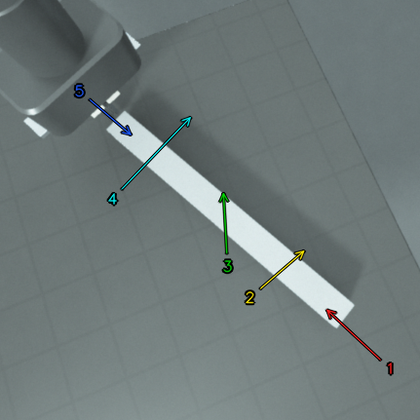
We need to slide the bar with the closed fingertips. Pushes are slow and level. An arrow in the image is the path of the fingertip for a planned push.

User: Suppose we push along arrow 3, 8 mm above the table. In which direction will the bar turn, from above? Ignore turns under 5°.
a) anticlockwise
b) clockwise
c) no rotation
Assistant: c
